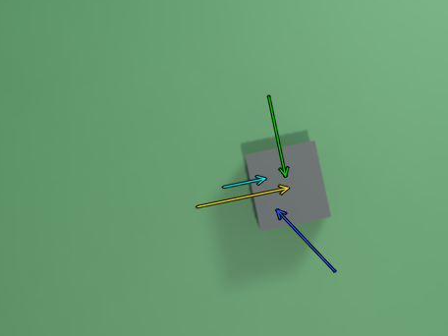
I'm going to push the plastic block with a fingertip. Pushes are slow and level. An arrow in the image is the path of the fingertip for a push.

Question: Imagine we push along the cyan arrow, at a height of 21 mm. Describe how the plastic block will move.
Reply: It slides, and turns clockwise by about 10° (seen from above).
